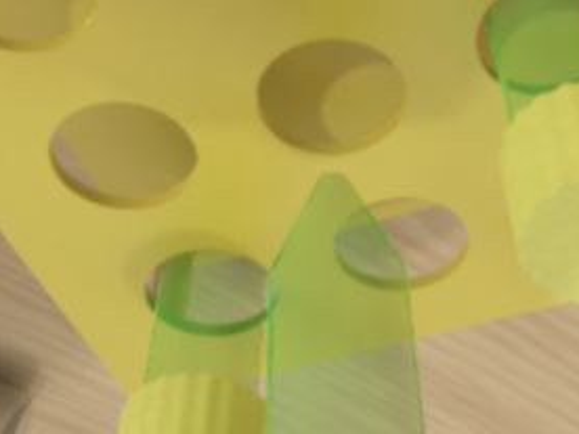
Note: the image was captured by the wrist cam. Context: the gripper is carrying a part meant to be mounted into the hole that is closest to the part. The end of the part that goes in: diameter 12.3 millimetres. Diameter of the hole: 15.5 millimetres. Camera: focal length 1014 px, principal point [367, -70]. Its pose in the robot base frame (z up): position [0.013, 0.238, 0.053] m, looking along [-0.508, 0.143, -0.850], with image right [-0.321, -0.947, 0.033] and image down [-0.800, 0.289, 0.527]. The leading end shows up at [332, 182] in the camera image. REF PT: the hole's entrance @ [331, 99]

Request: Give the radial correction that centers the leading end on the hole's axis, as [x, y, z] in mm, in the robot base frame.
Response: [4.1, -1.5, 0.0]
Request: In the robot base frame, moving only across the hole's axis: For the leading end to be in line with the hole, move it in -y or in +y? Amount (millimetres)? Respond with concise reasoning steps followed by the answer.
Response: Move right ≈ 0.0 mm, along [-0.33, -0.94, 0.00]
Move away from the camera ≈ -4.3 mm, along [-0.94, 0.33, 0.00]
y: 0.0 × -0.94 + -4.3 × 0.33 = -1.4 mm
Final answer: 1.4 mm -y
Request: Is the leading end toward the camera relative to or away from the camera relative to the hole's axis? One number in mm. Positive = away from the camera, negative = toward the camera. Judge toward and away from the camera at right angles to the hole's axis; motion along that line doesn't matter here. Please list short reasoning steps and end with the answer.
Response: Leading end at [332, 182], hole at [331, 99]
Gap along the axis ≈ 7.2 mm
Pushed straight in, it lands at [332, 131]
Its miss has a component of 32.0 px away from the camera
Scale that way ≈ 7.35 px/mm
Offset = 32.0 / 7.35 = 4.4 mm
Final answer: +4.4
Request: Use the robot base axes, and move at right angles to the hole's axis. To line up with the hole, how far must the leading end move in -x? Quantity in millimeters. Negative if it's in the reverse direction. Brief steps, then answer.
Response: Move right ≈ 0.0 mm, along [-0.33, -0.94, 0.00]
Move away from the camera ≈ -4.3 mm, along [-0.94, 0.33, 0.00]
x: 0.0 × -0.33 + -4.3 × -0.94 = 4.0 mm
Final answer: -4.0
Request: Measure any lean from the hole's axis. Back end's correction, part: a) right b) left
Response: b
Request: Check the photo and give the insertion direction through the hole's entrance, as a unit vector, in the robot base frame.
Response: [0.00, 0.00, -1.00]
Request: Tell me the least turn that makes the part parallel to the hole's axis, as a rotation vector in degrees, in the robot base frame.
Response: [-1, 3, 0]
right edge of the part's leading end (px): [348, 181]
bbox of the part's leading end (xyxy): [316, 171, 348, 193]
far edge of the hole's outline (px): [332, 154]
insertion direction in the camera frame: [-0.03, -0.53, 0.85]
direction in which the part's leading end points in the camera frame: [-0.07, -0.56, 0.82]
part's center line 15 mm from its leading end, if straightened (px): [333, 312]
